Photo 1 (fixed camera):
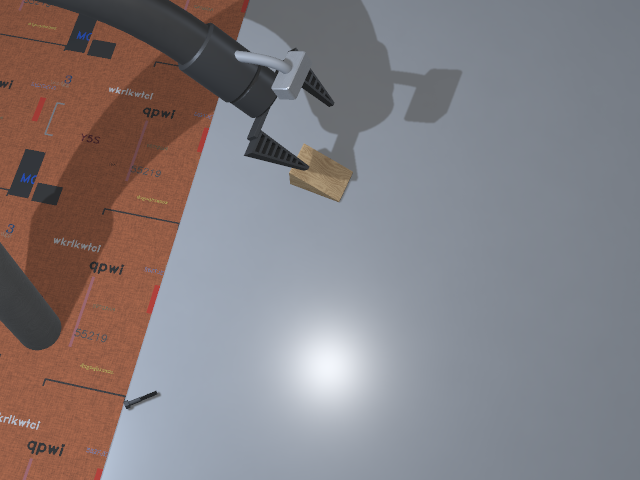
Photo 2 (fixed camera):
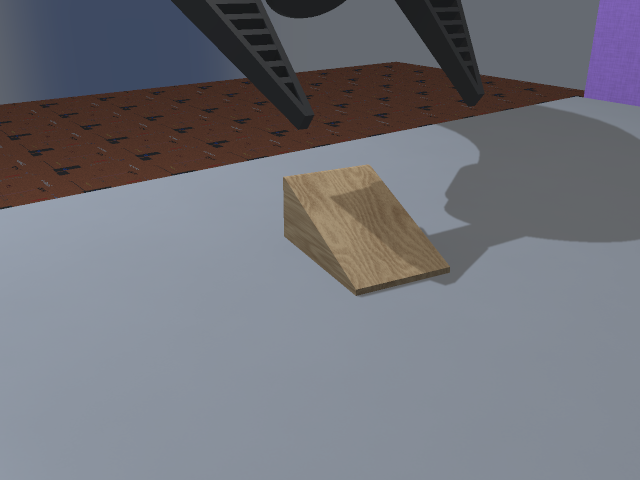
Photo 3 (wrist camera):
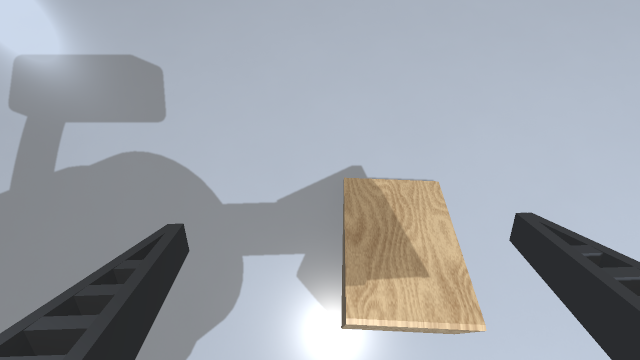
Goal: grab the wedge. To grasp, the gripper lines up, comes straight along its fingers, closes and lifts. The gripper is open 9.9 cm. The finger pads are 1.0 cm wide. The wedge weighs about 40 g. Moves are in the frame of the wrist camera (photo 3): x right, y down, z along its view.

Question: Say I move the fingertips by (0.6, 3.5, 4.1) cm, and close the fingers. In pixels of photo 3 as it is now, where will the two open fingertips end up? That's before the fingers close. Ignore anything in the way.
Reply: (239, 304) and (472, 296)

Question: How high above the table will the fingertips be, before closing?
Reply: 1.3 cm

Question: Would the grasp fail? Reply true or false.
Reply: false

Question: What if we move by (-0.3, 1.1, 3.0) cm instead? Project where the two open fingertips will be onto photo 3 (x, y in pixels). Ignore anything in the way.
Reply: (209, 253) and (461, 245)
